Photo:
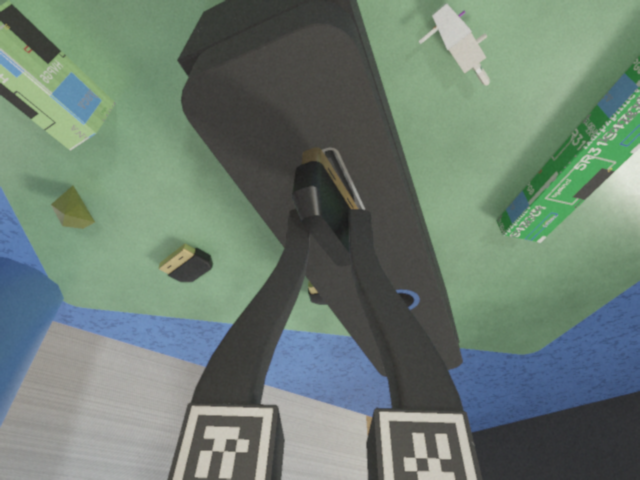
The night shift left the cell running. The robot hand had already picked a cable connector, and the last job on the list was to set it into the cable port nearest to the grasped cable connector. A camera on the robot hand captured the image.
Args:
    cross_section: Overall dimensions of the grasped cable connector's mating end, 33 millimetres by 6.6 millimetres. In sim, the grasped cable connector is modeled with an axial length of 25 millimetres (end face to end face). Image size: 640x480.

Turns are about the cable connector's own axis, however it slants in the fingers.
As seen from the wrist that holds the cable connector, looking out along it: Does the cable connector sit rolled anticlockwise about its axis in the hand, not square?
yes
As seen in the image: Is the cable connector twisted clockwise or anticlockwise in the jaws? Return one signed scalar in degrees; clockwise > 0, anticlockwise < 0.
-27
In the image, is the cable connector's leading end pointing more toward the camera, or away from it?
away
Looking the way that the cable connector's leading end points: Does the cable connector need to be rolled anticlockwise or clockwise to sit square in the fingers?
clockwise
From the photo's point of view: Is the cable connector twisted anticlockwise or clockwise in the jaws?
anticlockwise
